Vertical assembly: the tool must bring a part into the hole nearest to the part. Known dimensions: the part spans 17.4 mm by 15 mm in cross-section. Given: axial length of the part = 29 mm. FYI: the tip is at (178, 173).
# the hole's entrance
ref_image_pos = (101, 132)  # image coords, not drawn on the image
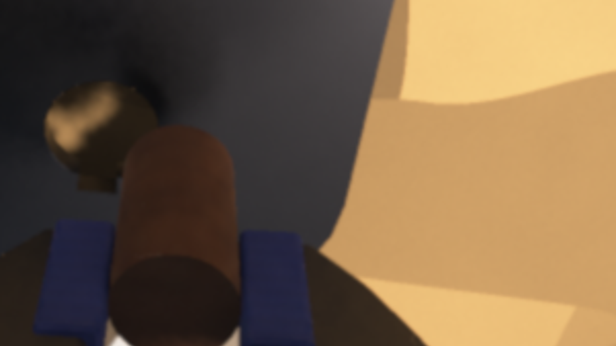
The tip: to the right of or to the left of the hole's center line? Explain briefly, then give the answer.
Tip at (178, 173), hole at (101, 132)
Gap along the axis ≈ 14.2 mm
Pushed straight in, it lands at (177, 120)
Its miss has a component of 74.7 px to the right
Scale that way ≈ 6.71 px/mm
Offset = 74.7 / 6.71 = 11.1 mm
Answer: right

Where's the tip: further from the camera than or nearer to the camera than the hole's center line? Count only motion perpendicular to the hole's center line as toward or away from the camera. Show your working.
Tip at (178, 173), hole at (101, 132)
Gap along the axis ≈ 14.2 mm
Pushed straight in, it lands at (177, 120)
Its miss has a component of 14.6 px nearer to the camera
Scale that way ≈ 5.78 px/mm
Offset = 14.6 / 5.78 = 2.5 mm
Answer: nearer

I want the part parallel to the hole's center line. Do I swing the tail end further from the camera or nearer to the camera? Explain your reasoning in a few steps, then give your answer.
Tip at (178, 173)
20 mm back along its center line: (175, 260)
If it were straight, that would be at (180, 264)
The difference has a component of 3.6 px nearer to the camera
At about 6.69 px/mm, that's 3.6 / 6.69 = 0.5 mm
Its tail end leans asin(0.5 / 20) = 1° that way, so its tip points further from the camera
Answer: further

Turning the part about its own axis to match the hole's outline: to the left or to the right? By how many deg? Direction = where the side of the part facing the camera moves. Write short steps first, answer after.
Across its tip, its midline runs from (124, 170) to (233, 175)
Matched to the hole, that would run from (124, 167) to (232, 179)
So it's rolled about 4° to the left
Answer: 4° right
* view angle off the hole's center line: 31°
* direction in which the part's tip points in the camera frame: [0.09, -0.46, 0.88]
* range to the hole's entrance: 15.4 cm
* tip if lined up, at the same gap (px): (96, 185)
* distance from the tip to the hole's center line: 11.4 mm
